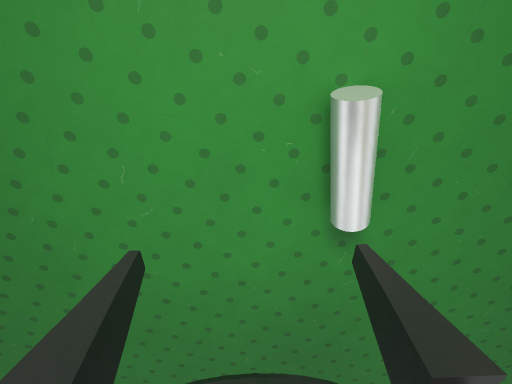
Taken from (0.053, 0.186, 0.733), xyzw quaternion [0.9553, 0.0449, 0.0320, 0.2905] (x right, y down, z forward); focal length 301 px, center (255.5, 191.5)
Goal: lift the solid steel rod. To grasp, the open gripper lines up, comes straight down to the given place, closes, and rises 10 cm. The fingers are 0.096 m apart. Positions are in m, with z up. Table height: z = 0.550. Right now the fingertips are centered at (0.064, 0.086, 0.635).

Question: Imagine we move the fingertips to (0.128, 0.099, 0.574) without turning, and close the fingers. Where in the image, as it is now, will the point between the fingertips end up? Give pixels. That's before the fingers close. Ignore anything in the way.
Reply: (353, 174)

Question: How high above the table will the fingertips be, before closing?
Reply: 0.024 m

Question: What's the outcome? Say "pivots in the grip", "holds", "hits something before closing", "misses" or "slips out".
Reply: slips out
